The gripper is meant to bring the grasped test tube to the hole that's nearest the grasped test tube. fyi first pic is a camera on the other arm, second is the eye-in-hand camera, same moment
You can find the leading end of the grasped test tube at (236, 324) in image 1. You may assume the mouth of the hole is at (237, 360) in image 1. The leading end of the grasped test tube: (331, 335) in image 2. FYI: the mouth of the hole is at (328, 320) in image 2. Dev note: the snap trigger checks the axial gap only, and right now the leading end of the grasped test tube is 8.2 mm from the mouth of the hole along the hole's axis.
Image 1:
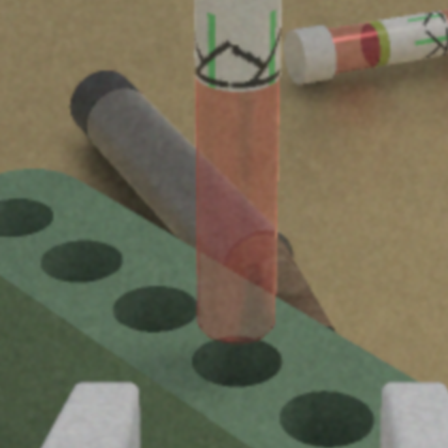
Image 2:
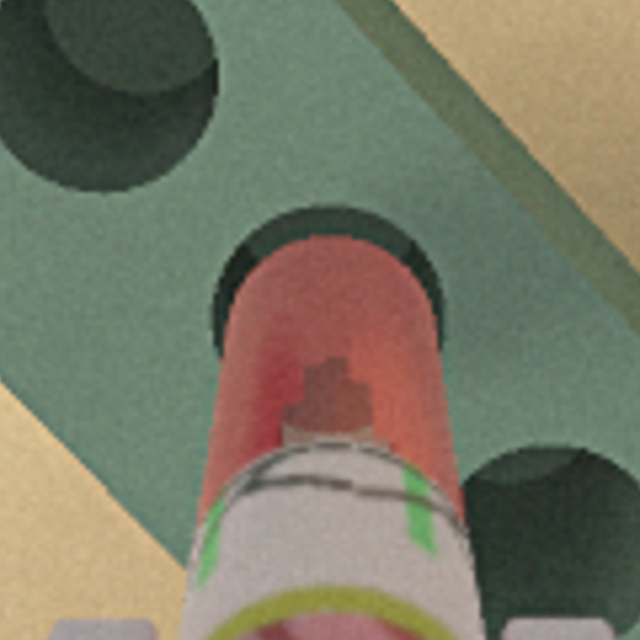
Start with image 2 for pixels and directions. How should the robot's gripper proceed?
Shift the grasped test tube 1.0 mm down in the image. Then guide it straight in.
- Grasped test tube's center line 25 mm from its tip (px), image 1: (236, 197)
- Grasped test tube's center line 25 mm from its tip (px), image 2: (331, 443)
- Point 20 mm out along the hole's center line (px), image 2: (328, 398)
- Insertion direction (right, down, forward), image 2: [0.00, -0.25, 0.97]
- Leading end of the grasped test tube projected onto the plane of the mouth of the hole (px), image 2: (331, 305)
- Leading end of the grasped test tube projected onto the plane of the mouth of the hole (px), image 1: (236, 364)
